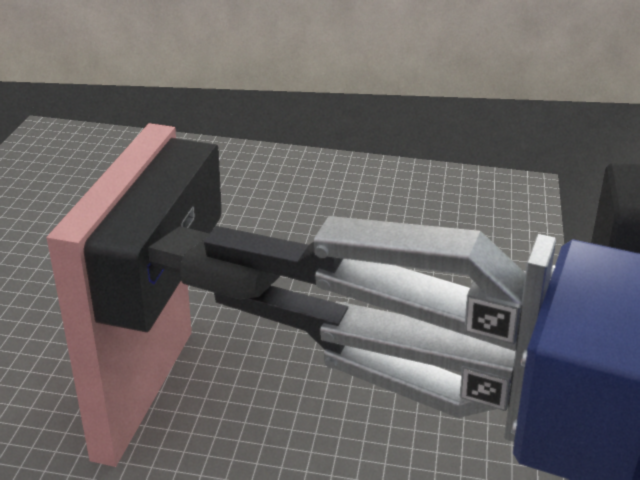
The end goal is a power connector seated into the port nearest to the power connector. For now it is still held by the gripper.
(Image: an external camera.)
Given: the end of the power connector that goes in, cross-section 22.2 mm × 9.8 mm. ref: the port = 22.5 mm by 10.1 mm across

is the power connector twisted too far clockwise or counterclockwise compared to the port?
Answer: clockwise
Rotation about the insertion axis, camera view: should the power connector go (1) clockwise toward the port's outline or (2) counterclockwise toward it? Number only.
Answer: 2
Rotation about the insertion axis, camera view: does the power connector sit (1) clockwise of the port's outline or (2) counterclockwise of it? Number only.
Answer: 1
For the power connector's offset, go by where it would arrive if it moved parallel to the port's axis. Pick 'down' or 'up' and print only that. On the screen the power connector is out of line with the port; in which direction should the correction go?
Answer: down
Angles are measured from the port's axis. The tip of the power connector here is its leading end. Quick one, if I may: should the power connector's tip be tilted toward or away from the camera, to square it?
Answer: Toward
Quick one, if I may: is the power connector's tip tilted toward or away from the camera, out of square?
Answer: Away
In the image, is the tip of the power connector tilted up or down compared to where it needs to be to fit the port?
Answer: up
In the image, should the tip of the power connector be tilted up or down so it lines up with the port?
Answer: down
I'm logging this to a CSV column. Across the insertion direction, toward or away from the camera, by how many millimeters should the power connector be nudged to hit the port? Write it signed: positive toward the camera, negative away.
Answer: -4.4
